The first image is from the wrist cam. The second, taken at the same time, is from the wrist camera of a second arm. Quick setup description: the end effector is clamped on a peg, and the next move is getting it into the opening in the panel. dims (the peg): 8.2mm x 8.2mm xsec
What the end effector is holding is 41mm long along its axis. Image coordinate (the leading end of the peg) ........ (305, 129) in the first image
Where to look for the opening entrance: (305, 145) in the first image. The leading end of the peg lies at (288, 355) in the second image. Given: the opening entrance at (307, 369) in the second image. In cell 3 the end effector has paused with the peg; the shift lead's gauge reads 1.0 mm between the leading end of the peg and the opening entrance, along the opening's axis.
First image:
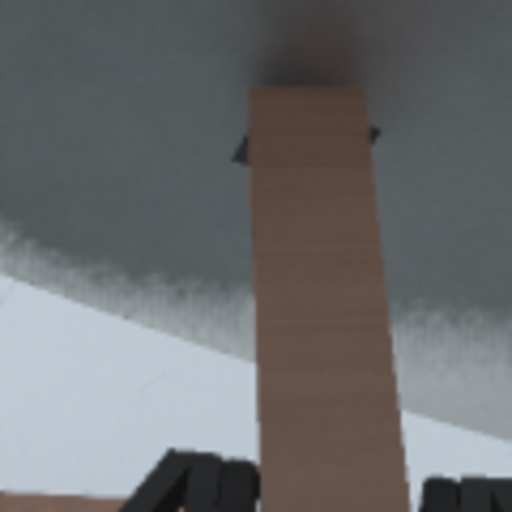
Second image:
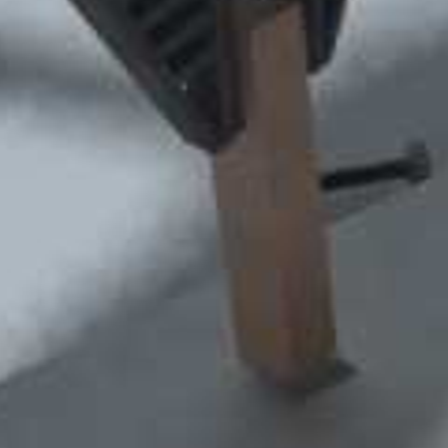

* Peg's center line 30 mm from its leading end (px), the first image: (329, 468)
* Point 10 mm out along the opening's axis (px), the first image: (290, 247)
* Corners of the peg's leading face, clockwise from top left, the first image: (249, 87), (364, 87), (359, 168), (249, 169)
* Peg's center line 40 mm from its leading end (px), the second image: (246, 20)
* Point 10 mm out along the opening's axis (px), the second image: (294, 301)
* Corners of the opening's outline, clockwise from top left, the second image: (257, 366), (321, 335), (359, 373), (294, 405)
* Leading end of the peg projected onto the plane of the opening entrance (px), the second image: (289, 361)
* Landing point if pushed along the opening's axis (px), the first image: (307, 119)
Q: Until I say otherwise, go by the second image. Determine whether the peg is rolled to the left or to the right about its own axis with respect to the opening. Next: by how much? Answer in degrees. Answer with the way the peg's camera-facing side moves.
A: Right, 22°
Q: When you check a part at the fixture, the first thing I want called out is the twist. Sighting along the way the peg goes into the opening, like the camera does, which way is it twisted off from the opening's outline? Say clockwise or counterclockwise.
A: counterclockwise
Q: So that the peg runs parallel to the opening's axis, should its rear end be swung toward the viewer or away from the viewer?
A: Toward
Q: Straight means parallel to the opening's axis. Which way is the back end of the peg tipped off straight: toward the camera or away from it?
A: The back end is tipped away from the camera.
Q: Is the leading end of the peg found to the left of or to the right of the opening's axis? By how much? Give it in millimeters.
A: Left, 1.9 mm
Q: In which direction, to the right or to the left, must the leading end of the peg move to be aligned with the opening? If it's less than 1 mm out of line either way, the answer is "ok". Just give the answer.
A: Right
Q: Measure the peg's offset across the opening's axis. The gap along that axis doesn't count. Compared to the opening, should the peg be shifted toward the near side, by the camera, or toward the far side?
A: Toward the near side, 2.0 mm.
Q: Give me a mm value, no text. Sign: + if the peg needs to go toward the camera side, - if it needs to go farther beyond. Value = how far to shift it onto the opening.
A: 2.0
